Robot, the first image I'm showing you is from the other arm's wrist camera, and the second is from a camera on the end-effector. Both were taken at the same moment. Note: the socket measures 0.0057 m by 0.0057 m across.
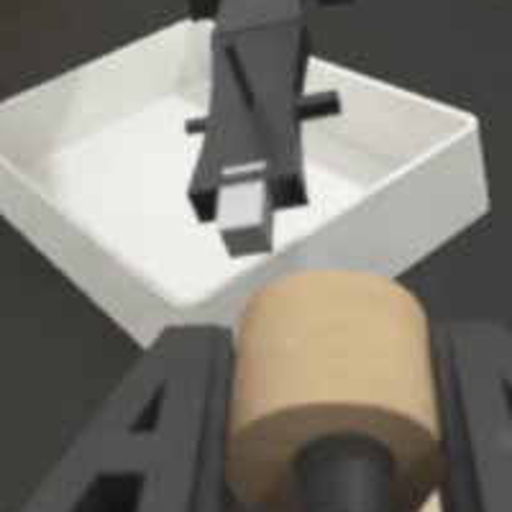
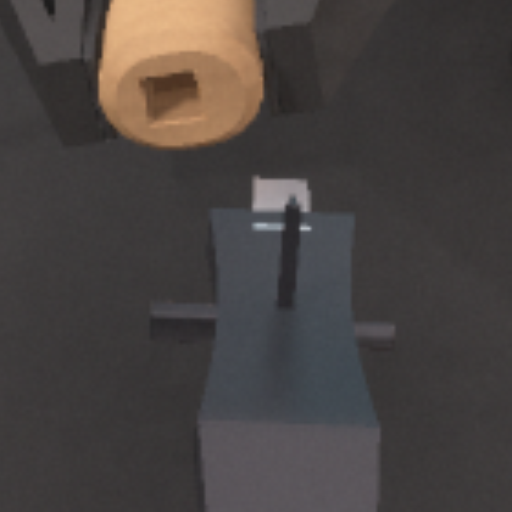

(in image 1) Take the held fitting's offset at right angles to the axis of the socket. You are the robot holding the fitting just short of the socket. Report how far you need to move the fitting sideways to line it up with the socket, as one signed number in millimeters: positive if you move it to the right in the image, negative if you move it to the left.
+10 mm
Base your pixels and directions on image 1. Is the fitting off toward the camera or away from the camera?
away from the camera
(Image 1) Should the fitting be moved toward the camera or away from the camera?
toward the camera
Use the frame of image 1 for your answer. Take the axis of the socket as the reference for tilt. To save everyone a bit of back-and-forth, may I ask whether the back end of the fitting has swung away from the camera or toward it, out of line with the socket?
Toward
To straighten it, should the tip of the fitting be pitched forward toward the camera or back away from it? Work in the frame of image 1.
The tip should be pitched forward toward the camera.
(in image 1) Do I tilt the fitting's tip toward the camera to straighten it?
Yes.
